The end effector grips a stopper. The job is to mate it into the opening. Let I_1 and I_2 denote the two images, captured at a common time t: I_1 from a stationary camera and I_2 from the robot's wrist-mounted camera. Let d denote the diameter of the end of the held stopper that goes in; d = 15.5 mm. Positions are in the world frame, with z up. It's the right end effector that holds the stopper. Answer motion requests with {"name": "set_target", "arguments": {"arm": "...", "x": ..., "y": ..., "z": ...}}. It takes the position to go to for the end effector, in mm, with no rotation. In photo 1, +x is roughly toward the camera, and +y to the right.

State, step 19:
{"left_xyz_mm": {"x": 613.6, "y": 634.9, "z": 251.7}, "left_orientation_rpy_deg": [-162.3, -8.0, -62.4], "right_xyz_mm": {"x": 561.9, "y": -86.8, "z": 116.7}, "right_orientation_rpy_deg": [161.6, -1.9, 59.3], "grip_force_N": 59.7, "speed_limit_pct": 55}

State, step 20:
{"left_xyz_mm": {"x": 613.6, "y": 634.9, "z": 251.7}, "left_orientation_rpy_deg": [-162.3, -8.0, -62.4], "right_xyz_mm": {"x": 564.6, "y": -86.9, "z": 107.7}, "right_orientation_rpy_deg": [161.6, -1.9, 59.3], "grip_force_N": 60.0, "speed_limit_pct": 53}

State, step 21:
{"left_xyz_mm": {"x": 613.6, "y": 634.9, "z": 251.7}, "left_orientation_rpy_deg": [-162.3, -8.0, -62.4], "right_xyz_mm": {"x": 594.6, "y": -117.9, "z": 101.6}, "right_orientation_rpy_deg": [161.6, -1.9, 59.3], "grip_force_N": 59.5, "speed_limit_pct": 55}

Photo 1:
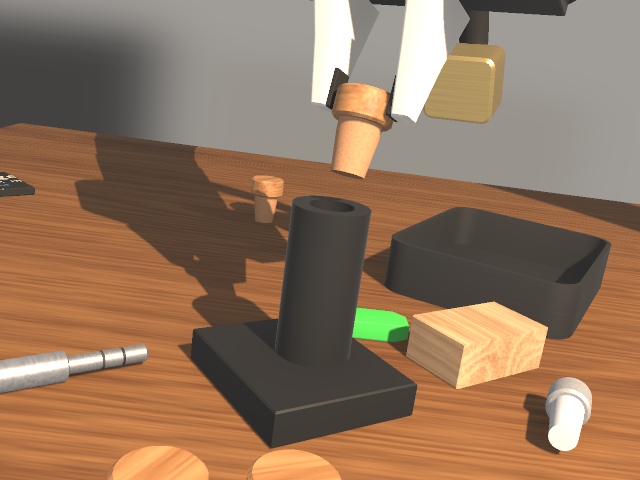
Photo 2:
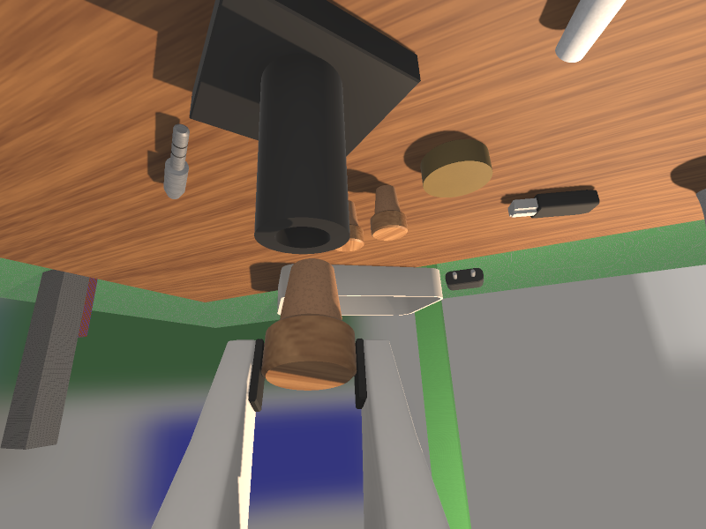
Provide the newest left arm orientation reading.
[-162.3, -8.0, -62.4]

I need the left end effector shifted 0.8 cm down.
{"name": "set_target", "arguments": {"arm": "left", "x": 613.6, "y": 634.9, "z": 243.7}}
